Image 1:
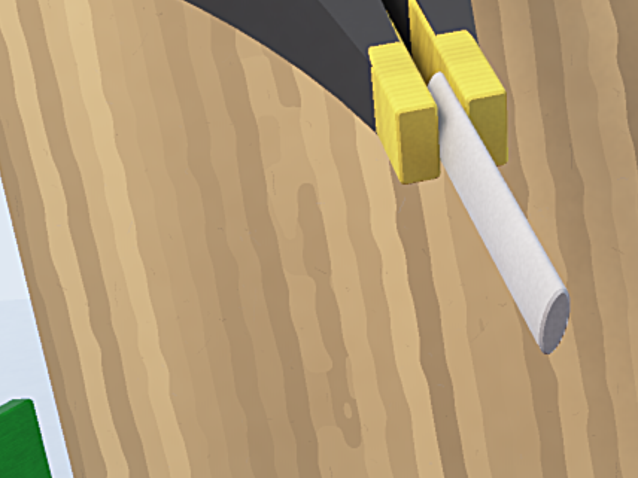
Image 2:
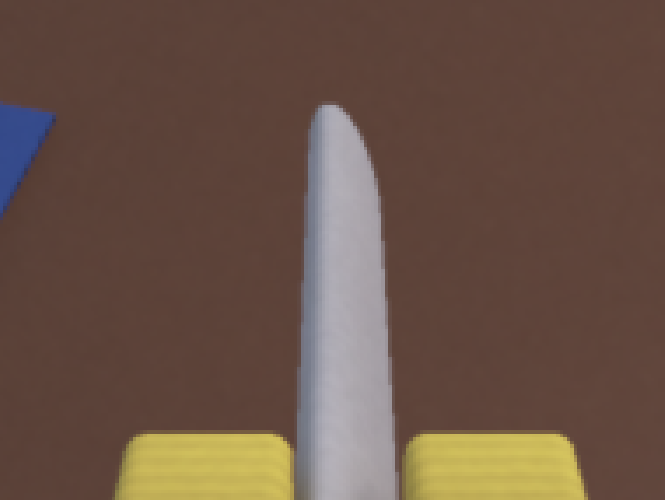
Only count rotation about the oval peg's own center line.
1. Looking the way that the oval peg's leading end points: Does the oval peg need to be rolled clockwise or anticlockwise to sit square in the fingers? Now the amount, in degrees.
12 degrees clockwise
